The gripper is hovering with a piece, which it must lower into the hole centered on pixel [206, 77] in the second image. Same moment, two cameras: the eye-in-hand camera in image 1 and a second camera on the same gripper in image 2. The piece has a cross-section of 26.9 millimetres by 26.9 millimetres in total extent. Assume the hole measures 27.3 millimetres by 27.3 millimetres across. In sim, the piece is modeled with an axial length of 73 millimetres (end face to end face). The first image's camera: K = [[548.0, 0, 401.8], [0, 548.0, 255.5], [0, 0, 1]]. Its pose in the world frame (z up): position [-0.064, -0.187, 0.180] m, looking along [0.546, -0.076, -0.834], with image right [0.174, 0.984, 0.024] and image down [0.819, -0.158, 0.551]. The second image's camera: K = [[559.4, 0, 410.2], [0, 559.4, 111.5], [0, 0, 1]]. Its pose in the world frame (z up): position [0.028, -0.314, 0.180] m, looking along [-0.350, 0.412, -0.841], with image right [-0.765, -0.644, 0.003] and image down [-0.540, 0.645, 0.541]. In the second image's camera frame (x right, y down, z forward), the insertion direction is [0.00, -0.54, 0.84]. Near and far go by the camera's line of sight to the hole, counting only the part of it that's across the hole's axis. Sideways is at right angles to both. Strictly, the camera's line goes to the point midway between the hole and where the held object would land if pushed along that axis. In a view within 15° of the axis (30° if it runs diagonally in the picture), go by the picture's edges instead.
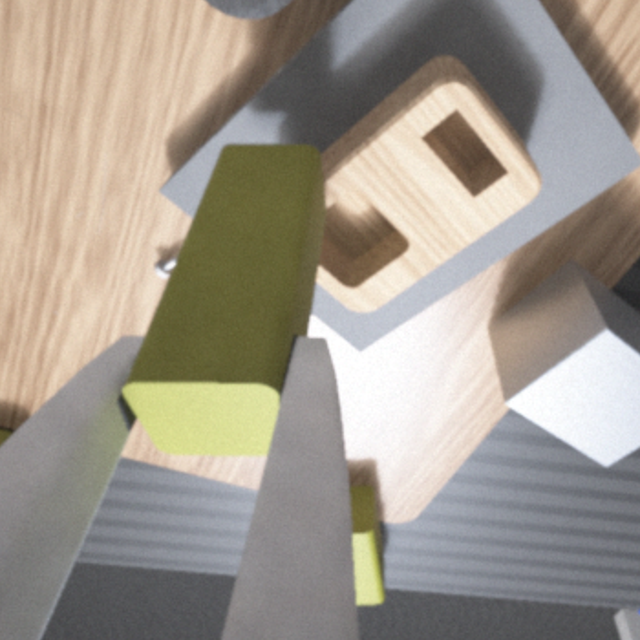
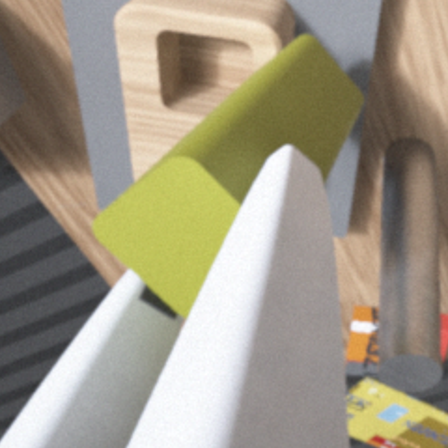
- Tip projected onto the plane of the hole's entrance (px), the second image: (307, 87)
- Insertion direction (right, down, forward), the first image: [-0.02, -0.55, 0.83]
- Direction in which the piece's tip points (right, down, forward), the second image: [0.11, -0.40, 0.91]

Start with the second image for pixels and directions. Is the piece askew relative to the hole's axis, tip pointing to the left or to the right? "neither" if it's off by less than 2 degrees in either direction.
Right

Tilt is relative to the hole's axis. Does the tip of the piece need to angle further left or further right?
Further left
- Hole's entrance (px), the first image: (352, 242)

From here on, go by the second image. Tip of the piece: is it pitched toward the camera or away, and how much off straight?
Away, 5°
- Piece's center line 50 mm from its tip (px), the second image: (239, 178)
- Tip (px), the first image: (276, 184)
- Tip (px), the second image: (305, 92)
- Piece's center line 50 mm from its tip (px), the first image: (238, 326)
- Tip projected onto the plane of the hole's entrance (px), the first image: (277, 180)
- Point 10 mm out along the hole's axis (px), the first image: (350, 260)
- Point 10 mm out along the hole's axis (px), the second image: (195, 94)
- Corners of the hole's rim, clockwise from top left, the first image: (289, 239), (354, 186), (414, 246), (350, 292)
